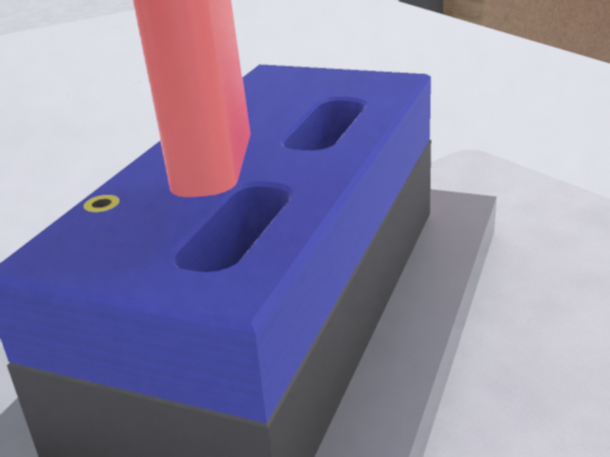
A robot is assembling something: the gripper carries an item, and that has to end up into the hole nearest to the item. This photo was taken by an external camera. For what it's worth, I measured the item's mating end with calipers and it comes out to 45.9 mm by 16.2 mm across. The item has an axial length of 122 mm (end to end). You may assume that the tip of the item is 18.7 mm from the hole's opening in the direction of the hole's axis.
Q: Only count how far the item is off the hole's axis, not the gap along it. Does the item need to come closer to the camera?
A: Yes.
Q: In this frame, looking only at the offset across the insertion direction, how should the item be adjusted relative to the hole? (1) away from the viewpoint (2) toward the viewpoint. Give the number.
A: 2
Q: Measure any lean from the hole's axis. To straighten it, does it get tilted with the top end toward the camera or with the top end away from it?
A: Top toward
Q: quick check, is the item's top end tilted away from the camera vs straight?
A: yes
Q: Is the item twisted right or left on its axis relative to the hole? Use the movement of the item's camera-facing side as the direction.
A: Right
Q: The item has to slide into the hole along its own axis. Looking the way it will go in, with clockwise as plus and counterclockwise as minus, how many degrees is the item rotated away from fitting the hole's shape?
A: -19.6°
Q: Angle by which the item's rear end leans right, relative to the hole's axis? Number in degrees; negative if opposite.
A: -1.4
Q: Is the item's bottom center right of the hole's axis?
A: No
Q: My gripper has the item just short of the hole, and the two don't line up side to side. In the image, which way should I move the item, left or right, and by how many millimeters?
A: Right, 3.5 mm
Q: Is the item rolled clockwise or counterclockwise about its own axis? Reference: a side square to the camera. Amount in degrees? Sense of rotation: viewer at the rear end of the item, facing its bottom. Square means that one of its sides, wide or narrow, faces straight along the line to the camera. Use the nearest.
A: Clockwise, 11.5 deg
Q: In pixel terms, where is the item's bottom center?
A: (213, 159)
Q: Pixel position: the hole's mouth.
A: (235, 221)
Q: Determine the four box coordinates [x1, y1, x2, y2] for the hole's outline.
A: [173, 182, 289, 269]
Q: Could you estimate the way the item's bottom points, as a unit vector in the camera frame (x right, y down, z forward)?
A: [0.10, 0.88, 0.46]
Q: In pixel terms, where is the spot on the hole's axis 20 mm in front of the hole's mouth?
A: (226, 155)
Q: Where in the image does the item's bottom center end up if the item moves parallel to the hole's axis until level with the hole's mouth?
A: (222, 221)
